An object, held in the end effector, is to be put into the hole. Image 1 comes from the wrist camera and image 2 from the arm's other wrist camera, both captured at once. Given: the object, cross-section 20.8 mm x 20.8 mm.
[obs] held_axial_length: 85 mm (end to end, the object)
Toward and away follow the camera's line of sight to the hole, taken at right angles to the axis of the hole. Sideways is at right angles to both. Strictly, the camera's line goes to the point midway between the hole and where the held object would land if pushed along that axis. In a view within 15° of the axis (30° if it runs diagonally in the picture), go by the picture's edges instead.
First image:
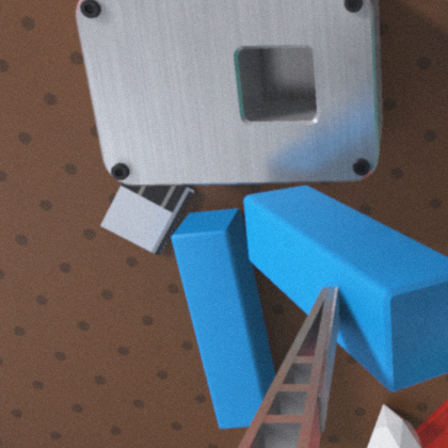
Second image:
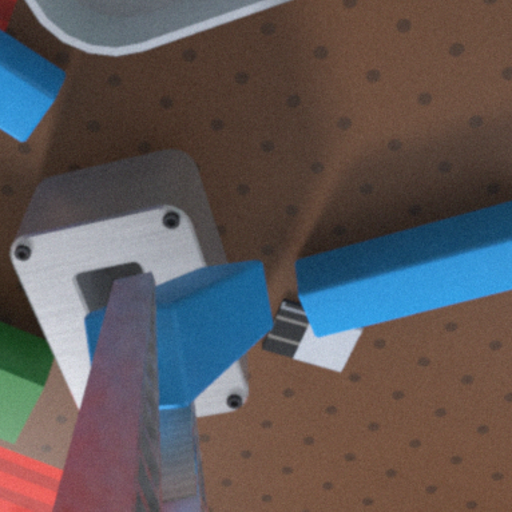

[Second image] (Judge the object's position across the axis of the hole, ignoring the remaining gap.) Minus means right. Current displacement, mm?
-36.7 mm

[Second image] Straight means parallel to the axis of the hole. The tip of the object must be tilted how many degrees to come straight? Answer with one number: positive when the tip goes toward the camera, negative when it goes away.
+27°

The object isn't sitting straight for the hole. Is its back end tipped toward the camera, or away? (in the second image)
Toward

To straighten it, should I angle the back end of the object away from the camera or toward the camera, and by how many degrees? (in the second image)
Away from the camera, 27 degrees

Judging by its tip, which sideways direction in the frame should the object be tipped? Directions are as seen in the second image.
Left

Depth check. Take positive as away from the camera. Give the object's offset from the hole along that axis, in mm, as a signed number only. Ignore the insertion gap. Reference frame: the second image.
-13.6
